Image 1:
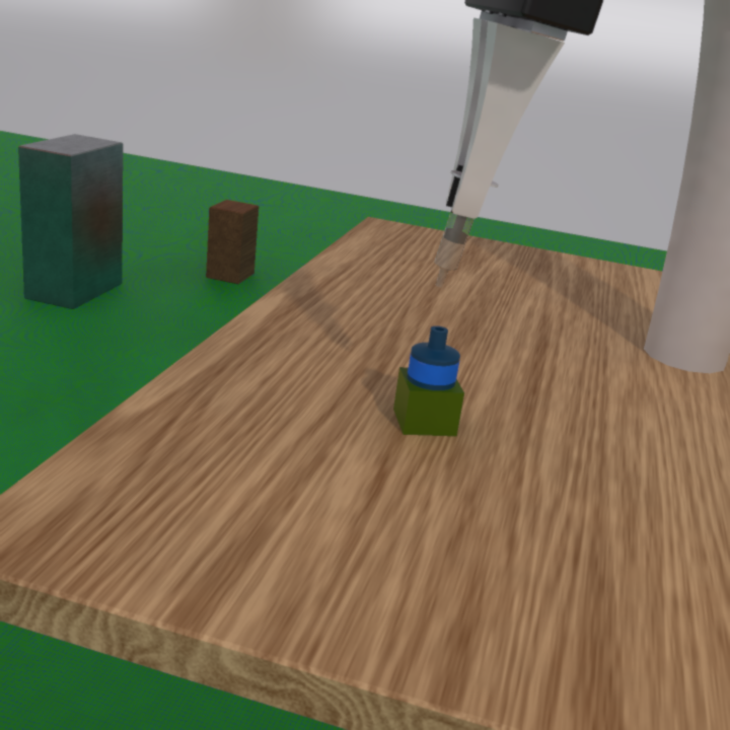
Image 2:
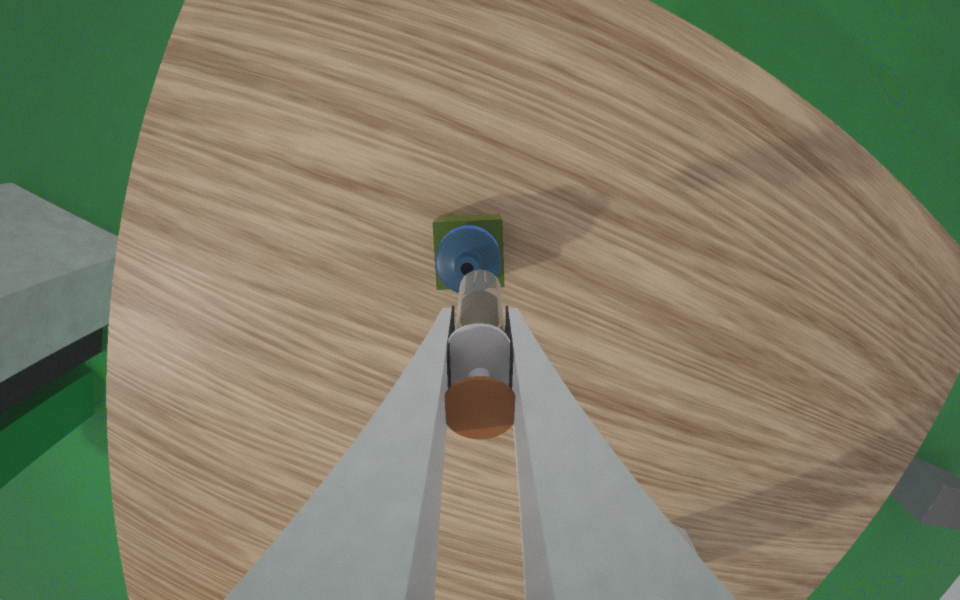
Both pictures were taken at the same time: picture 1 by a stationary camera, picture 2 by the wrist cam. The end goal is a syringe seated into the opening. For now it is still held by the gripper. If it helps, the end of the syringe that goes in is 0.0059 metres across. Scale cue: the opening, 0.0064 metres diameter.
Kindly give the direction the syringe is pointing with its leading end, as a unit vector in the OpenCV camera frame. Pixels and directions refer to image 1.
[-0.28, 0.89, 0.37]
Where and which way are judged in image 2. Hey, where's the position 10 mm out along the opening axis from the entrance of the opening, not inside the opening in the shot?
(466, 273)
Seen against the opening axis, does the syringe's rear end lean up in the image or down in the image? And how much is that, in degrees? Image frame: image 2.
Down, 9°
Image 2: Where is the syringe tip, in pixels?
(480, 274)
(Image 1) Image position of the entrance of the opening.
(439, 329)
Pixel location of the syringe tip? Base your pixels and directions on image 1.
(438, 286)
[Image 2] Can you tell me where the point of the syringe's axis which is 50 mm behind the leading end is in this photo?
(480, 331)
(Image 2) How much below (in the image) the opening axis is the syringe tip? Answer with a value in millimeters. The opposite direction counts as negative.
-3.8
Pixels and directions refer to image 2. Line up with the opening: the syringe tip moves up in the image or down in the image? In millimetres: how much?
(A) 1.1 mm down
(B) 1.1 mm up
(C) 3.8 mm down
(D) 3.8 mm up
C
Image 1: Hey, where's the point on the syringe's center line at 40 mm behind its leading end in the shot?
(457, 231)
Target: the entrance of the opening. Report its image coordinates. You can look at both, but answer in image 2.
(467, 269)
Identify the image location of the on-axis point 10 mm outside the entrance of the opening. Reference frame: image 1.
(441, 315)
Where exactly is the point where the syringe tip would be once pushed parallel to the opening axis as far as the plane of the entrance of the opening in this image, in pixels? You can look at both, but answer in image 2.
(480, 261)
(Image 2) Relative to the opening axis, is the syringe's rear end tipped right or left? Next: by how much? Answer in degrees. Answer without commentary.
0°
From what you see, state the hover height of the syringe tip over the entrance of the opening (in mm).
29.1 mm
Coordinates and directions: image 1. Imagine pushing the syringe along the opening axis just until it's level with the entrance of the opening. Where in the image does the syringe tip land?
(432, 325)
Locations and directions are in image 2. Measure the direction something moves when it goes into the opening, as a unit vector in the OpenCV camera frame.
[0.00, -0.27, 0.96]
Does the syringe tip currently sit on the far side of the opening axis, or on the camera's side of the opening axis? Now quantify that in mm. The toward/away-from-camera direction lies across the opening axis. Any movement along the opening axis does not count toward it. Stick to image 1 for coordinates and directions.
Far side, 5.3 mm
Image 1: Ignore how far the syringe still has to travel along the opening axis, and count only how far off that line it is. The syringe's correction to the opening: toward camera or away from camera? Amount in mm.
Toward camera, 5.3 mm.
